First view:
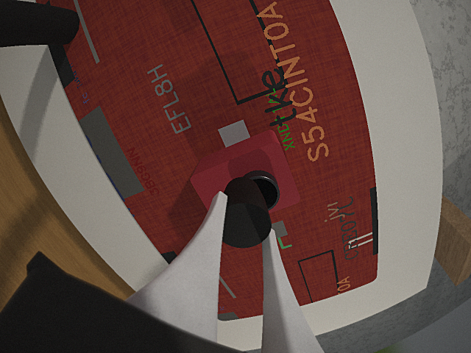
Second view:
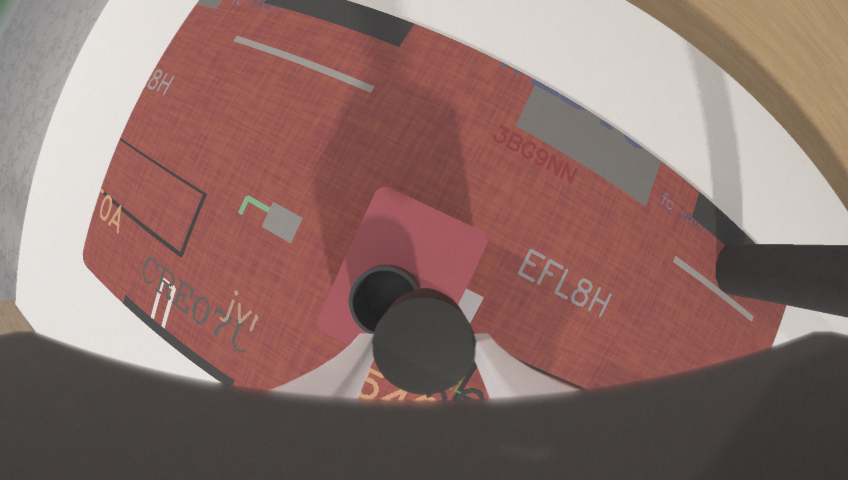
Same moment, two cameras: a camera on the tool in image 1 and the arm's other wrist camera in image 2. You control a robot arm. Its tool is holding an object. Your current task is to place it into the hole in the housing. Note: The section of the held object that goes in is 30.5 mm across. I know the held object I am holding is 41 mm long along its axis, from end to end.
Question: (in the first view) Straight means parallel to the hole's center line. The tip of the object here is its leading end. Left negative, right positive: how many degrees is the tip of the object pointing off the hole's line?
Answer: -2°
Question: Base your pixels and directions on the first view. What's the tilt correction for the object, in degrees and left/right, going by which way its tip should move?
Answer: 2° right
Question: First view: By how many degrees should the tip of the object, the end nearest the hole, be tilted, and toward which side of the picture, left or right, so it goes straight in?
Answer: 2° to the right
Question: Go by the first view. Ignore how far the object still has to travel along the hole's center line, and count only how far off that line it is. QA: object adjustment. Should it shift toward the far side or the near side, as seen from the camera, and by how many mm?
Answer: Far side, 15.0 mm
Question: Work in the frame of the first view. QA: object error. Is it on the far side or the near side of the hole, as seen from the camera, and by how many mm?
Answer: Near side, 15.0 mm
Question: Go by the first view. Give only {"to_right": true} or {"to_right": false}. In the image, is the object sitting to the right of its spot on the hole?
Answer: {"to_right": false}
